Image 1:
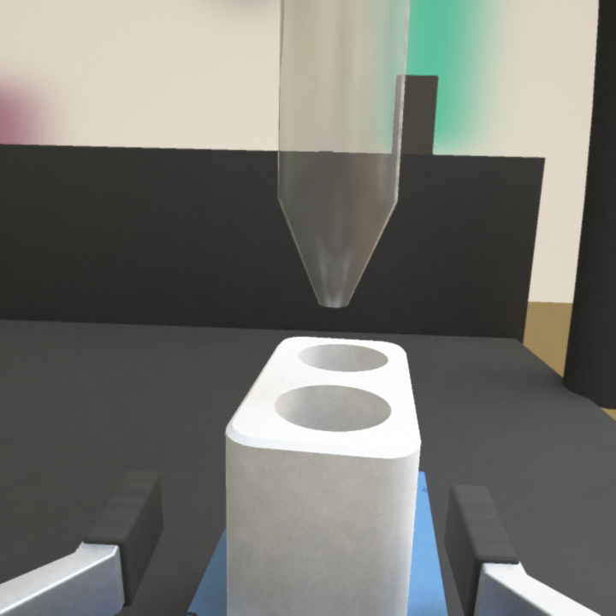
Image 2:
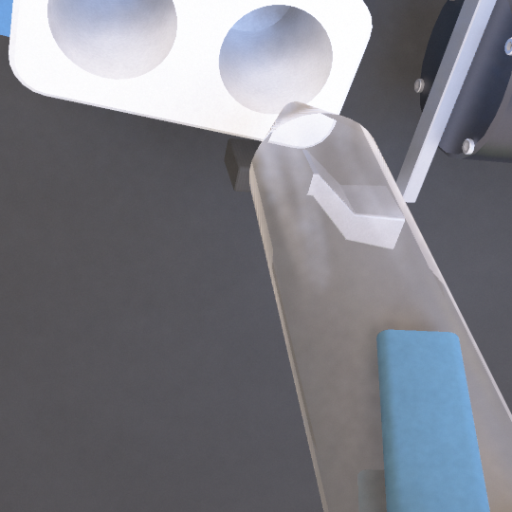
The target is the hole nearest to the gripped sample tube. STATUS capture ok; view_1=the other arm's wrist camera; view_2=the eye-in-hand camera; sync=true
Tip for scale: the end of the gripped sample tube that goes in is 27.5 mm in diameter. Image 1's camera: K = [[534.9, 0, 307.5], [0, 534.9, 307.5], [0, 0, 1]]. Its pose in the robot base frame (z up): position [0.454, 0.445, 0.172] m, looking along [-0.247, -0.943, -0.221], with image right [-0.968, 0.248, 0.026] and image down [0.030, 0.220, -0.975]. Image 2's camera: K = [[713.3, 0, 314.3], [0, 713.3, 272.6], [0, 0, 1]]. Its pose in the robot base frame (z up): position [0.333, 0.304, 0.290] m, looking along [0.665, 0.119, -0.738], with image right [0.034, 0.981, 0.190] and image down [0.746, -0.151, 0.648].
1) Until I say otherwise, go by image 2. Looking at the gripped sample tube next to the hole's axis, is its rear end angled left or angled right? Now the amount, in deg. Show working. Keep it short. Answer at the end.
Tip at (294,115)
50 mm back along its center line: (343,250)
If it were straight, that would be at (341,250)
The difference has a component of 1.1 px right
At about 5.58 px/mm, that's 1.1 / 5.58 = 0.2 mm
Its rear end leans asin(0.2 / 50) = 0° that way
Answer: 0°

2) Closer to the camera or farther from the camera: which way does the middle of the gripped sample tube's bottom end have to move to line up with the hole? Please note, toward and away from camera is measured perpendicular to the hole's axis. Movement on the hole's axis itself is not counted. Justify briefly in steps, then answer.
Image 2: tip at (294,115), hole at (276,62)
Image 1: tip at (333,304), hole at (332,405)
Let g be the gap along the axis, d the offset away from image 2's camera, and s the offset to the right in image 2
s ≈ 0.0 mm
In image 2 it looks 12.4 mm out along the axis: 0.44 g + 0.9 d = 12.4
In image 1 it looks 24.2 mm out along the axis: 0.92 g - 0.21 d - 0.33 s = 24.2
Solving: g = 26.5 mm, d = 0.8 mm
Answer: closer

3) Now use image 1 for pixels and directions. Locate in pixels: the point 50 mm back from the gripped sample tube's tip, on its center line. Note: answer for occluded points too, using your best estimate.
(341,83)

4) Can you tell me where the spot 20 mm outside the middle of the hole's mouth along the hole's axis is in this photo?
(335,329)

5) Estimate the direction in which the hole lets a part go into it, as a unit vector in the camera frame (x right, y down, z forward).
[-0.03, 0.97, 0.22]

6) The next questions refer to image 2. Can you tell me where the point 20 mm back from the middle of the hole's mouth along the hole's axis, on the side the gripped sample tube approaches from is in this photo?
(289,98)

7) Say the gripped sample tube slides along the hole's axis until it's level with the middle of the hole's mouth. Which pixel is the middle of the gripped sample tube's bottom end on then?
(277,65)

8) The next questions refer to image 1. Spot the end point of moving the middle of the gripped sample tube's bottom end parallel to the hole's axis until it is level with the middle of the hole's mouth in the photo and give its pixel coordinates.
(329,406)
